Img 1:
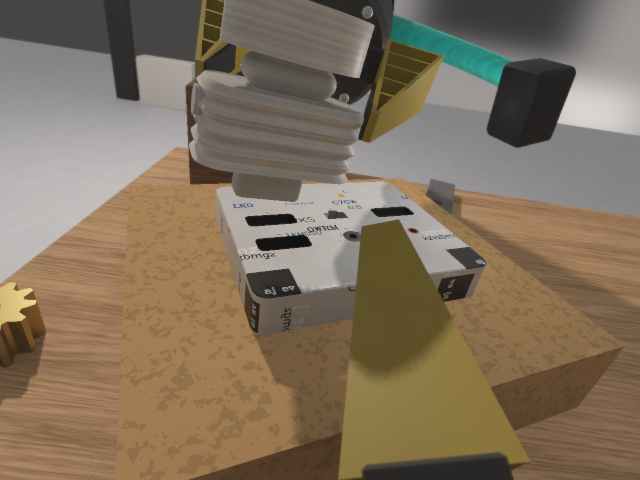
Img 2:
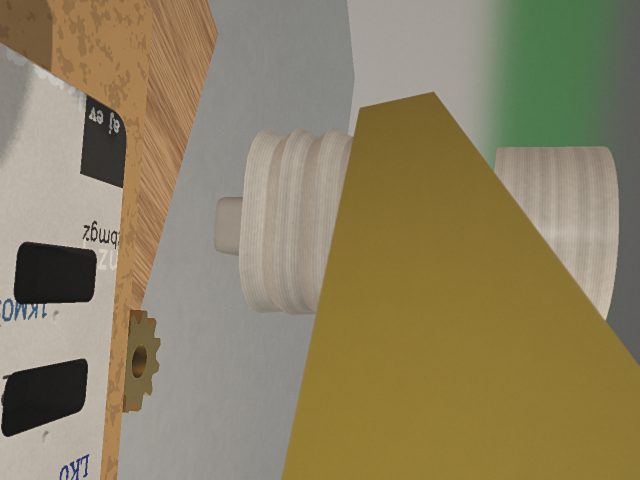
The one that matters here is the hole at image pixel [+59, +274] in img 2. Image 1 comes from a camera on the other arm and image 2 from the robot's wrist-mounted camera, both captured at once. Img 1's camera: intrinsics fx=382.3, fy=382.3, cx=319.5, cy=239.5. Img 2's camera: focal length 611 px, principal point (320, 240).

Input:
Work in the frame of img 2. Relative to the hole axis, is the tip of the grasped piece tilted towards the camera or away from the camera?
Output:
Away

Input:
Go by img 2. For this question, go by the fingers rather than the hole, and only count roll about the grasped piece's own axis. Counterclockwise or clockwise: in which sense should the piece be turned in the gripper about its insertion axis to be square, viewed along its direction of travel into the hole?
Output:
Clockwise

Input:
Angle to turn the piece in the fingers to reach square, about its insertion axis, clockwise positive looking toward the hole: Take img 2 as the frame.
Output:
+29°

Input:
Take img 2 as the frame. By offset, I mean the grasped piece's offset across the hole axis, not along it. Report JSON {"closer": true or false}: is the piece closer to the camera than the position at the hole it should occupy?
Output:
{"closer": false}

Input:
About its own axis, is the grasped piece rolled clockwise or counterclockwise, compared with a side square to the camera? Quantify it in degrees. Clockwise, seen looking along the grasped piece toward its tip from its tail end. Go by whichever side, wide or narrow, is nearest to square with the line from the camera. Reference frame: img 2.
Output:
6° clockwise

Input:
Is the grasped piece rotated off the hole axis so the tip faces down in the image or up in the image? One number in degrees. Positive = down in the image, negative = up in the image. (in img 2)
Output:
0

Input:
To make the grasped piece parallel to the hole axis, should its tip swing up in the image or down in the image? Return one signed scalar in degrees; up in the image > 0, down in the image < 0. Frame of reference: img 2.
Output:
0
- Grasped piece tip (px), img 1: (264, 194)
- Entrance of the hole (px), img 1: (284, 242)
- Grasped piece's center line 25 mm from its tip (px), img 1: (278, 130)
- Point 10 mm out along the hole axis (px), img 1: (285, 223)
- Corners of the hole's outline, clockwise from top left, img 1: (254, 239), (306, 234), (313, 246), (259, 251)
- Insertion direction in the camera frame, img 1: [-0.13, 0.85, 0.51]
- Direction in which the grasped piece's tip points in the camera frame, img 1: [-0.26, 0.85, 0.45]
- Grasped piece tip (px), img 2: (242, 230)
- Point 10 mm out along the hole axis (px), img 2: (109, 277)
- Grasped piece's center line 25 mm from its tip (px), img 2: (363, 235)
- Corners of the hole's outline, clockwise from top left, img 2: (18, 240), (97, 250), (93, 302), (12, 304)
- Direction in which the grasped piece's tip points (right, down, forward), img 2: [-0.95, -0.04, 0.30]
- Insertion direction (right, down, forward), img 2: [-0.99, -0.04, 0.16]
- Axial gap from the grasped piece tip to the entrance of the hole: 30.5 mm
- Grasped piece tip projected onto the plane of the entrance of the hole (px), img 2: (101, 225)
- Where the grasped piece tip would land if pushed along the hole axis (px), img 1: (260, 258)
